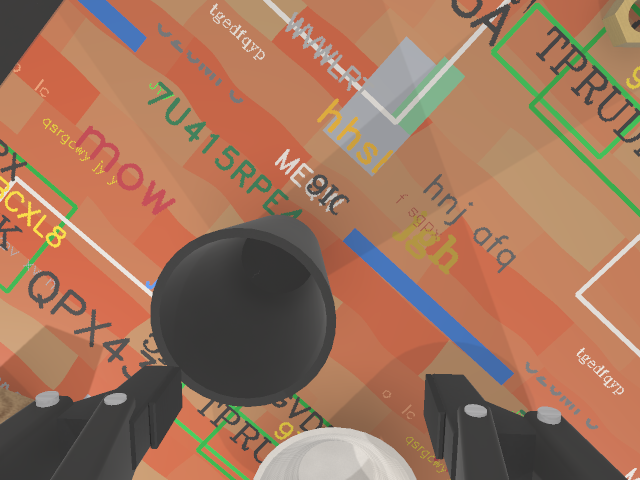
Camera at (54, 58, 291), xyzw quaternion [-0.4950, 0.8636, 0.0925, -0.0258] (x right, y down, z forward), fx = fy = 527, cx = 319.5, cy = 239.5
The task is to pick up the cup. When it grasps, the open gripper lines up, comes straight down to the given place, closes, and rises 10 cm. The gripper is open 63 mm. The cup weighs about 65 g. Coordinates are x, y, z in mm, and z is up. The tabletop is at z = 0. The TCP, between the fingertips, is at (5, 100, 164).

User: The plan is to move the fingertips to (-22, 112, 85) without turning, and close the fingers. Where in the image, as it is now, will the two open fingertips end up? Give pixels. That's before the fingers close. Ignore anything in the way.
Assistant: (249, 364) and (399, 369)

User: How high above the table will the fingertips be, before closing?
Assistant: 85 mm

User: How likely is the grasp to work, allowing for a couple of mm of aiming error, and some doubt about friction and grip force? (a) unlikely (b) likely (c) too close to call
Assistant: a

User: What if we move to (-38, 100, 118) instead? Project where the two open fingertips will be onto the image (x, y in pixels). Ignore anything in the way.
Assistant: (284, 423) and (461, 429)

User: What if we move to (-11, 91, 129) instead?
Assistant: (262, 364) and (455, 370)
